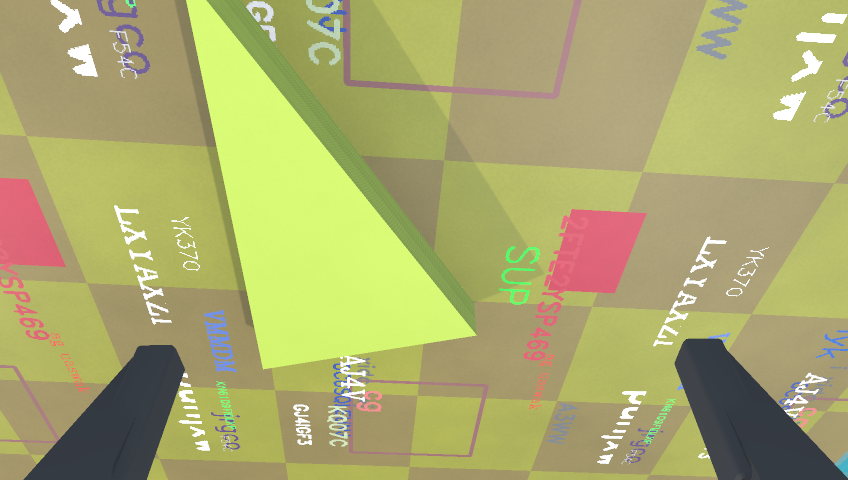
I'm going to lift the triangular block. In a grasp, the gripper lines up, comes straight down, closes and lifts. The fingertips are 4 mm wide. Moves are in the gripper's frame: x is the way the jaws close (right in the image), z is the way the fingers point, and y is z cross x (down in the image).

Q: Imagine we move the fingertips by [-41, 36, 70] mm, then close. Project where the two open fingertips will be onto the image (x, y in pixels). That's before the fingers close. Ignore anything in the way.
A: [143, 242] and [431, 239]

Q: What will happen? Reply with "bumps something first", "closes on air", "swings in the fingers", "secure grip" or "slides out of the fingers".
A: secure grip
